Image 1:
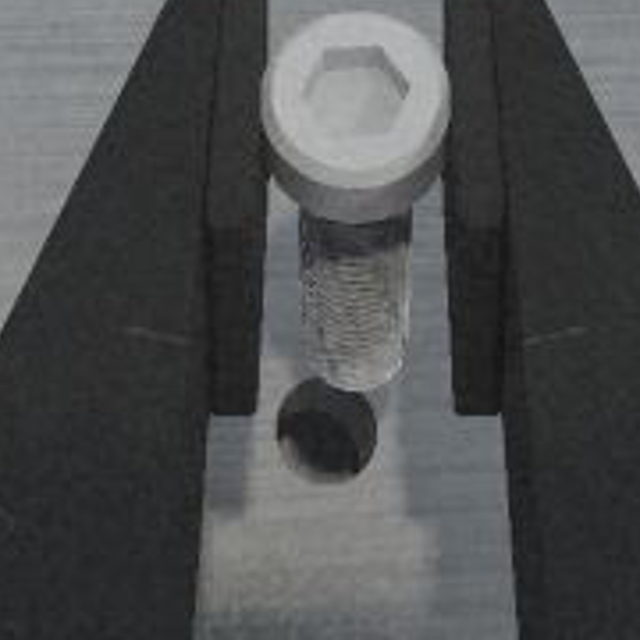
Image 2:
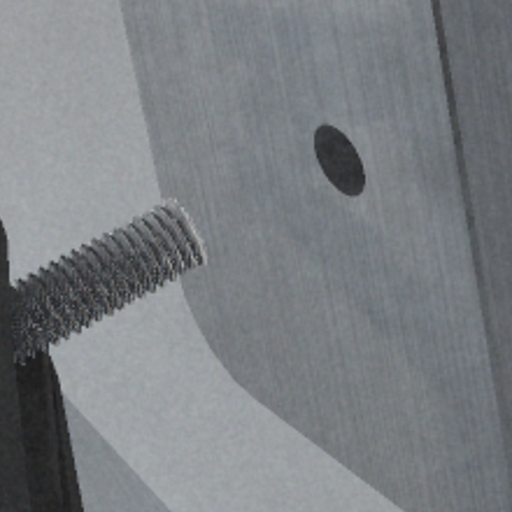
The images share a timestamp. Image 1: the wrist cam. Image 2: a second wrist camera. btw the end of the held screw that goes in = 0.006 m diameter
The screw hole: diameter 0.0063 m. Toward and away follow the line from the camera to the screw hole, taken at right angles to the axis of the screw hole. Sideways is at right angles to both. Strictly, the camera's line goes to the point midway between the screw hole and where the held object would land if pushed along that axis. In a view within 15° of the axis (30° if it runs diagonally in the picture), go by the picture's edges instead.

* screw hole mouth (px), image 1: (326, 430)
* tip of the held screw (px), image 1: (355, 340)
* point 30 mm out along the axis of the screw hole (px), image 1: (405, 259)
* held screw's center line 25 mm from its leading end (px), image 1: (355, 114)
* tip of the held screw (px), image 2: (188, 230)
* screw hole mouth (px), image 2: (338, 160)
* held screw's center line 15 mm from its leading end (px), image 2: (23, 319)
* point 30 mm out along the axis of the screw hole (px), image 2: (27, 310)
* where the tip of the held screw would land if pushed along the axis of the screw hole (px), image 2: (333, 161)
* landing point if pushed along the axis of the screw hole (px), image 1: (320, 417)
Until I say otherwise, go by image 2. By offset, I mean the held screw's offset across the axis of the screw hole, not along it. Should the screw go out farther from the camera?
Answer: No
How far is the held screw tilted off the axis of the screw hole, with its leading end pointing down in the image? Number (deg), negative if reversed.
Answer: -2
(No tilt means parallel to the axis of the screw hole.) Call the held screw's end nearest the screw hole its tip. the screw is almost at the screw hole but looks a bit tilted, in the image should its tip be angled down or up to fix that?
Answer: its tip should be angled down.
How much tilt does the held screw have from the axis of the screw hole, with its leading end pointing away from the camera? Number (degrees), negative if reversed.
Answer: -10
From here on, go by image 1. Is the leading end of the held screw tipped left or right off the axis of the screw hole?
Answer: right
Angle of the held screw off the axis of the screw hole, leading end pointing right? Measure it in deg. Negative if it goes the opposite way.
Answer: +10
